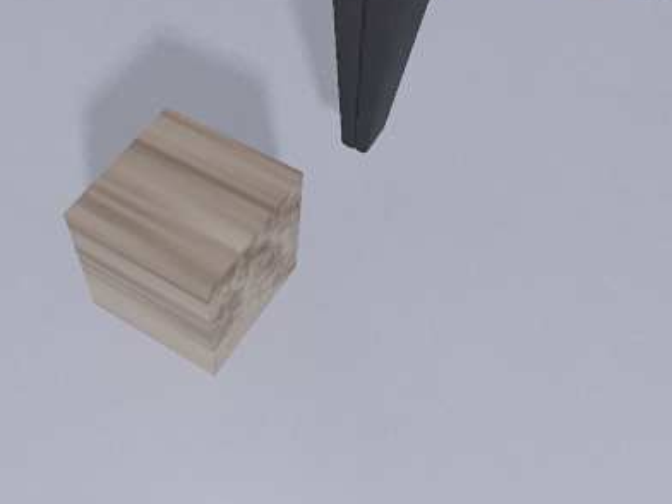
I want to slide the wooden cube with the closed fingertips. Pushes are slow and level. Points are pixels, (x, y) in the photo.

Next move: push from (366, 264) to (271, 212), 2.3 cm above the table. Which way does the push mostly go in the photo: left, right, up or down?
left

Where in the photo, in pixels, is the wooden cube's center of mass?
(190, 242)

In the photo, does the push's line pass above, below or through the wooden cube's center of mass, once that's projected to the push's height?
Above it

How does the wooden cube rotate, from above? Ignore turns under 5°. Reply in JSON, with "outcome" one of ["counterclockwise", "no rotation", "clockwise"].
{"outcome": "counterclockwise"}
